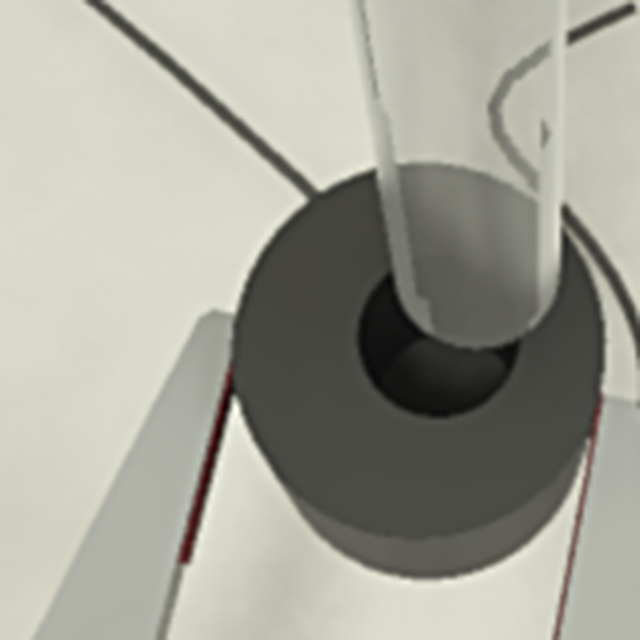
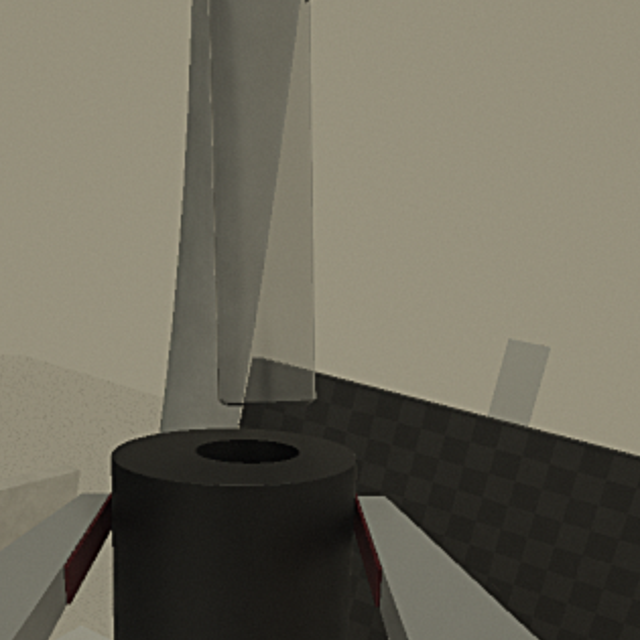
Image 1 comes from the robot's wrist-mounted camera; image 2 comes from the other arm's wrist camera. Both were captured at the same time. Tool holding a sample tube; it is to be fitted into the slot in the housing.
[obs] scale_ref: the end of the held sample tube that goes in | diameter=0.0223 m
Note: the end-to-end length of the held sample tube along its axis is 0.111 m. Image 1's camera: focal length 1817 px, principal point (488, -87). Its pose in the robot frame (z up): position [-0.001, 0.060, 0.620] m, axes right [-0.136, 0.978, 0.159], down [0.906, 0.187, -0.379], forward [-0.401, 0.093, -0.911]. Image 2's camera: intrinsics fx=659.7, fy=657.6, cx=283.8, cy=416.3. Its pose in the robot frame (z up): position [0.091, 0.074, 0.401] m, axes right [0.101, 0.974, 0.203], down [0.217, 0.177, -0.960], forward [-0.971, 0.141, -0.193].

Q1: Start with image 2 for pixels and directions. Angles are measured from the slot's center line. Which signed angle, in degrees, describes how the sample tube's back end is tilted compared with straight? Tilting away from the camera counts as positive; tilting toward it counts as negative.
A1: +6°
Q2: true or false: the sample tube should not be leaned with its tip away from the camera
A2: false
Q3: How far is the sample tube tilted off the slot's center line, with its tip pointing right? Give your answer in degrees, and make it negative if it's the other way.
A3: +3
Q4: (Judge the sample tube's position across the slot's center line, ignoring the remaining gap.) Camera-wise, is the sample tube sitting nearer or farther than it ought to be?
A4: farther
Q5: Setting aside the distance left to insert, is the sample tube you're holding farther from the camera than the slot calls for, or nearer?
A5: Farther
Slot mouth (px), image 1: (438, 334)
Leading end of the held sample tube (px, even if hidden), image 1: (477, 271)
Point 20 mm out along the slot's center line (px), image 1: (434, 299)
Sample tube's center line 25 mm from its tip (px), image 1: (471, 196)
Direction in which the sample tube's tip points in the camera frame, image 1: [0.02, 0.54, 0.84]
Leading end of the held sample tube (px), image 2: (266, 403)
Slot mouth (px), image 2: (247, 450)
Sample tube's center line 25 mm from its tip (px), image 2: (264, 293)
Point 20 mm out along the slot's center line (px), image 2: (249, 359)
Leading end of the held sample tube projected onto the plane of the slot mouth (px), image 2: (265, 443)
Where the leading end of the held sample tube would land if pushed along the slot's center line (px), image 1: (478, 288)
